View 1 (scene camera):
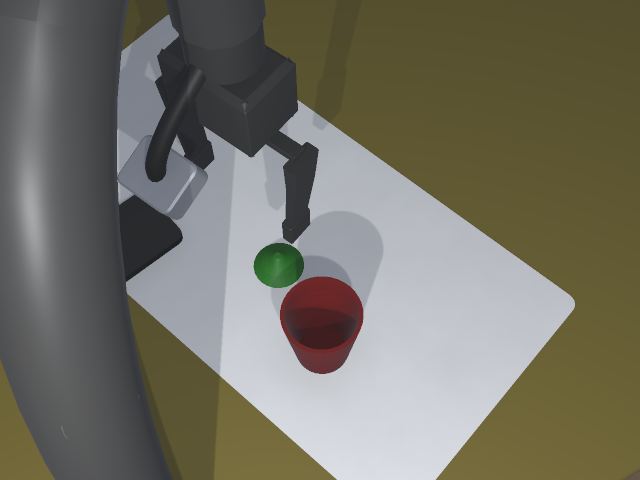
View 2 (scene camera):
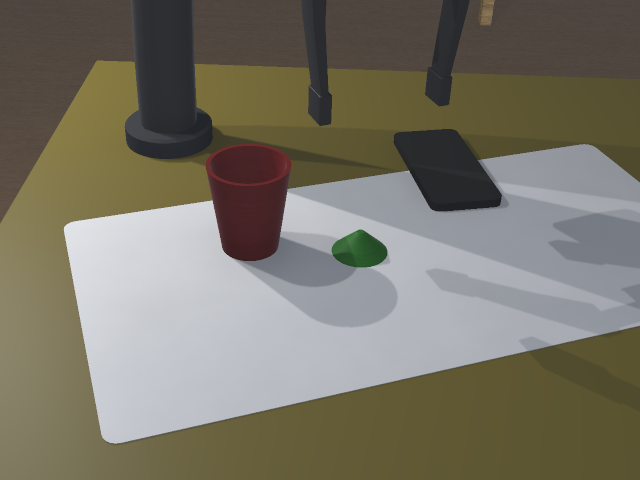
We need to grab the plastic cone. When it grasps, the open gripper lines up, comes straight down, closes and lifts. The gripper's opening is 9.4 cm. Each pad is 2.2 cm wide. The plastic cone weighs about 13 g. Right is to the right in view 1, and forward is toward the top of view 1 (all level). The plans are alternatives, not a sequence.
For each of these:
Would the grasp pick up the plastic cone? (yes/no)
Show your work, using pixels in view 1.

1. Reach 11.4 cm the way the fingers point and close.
Open fingertips: (220, 232) and (296, 286)
Their height above the table: 1.3 cm
Way in: clear.
The fingers overlap it by 0.7 cm from their tips.
They meet a corner or a slope.
That's too steep for friction to hold.
Answer: no

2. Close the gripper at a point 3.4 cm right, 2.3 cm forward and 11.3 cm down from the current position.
Open fingertips: (256, 210) and (332, 263)
Their height above the table: 1.4 cm
Way in: clear.
Between the pads: nothing. They close 0.7 cm short of it.
Answer: no
